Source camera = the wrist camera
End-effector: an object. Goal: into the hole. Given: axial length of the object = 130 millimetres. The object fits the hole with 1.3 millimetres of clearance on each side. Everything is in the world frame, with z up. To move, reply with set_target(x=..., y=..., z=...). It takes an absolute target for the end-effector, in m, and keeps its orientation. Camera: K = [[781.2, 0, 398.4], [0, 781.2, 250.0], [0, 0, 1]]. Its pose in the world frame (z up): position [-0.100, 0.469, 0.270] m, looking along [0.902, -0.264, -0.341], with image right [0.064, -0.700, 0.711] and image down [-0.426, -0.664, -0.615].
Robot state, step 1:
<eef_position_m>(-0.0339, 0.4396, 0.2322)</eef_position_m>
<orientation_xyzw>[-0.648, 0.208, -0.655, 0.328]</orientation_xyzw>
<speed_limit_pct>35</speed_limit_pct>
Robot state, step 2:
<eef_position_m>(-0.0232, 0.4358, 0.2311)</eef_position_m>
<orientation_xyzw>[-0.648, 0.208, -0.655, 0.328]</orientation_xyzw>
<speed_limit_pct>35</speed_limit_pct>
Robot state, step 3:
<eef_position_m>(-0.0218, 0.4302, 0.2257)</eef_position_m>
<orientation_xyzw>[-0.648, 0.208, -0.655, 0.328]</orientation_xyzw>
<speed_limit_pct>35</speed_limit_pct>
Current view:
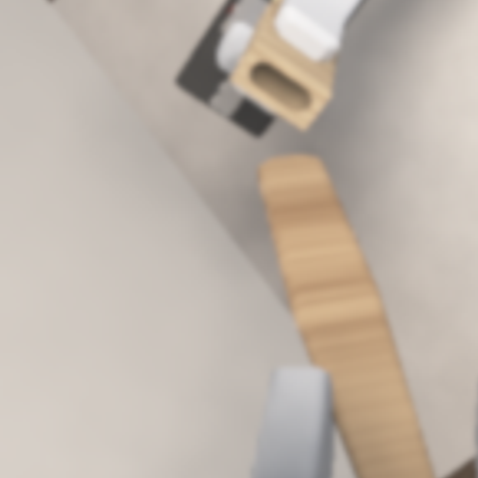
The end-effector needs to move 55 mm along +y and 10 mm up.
set_target(x=-0.0218, y=0.4852, z=0.2357)

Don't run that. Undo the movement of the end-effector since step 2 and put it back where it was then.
set_target(x=-0.0232, y=0.4358, z=0.2311)

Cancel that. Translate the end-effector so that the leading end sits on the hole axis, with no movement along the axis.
set_target(x=-0.0227, y=0.4362, z=0.2251)
